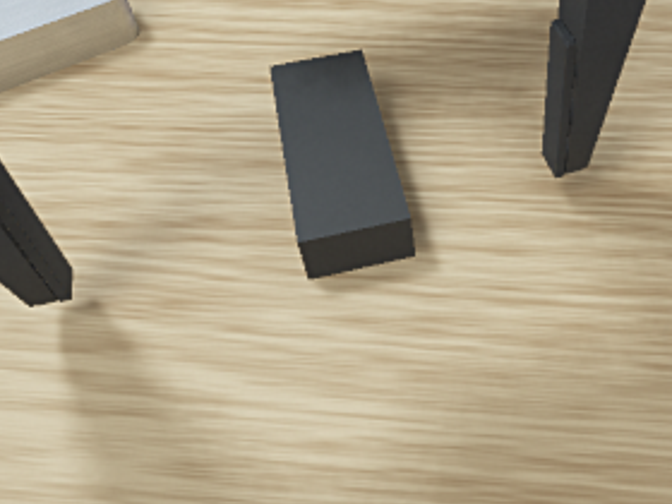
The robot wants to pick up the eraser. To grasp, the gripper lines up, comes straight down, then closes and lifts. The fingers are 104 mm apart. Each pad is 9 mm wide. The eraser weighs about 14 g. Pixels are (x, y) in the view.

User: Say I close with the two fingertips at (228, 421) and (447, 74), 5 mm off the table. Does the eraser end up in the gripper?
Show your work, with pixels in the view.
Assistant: Way in: clear.
The fingers overlap it by 8 mm from their tips.
They only catch its edge, so the first finger pushes it aside.
Answer: No.
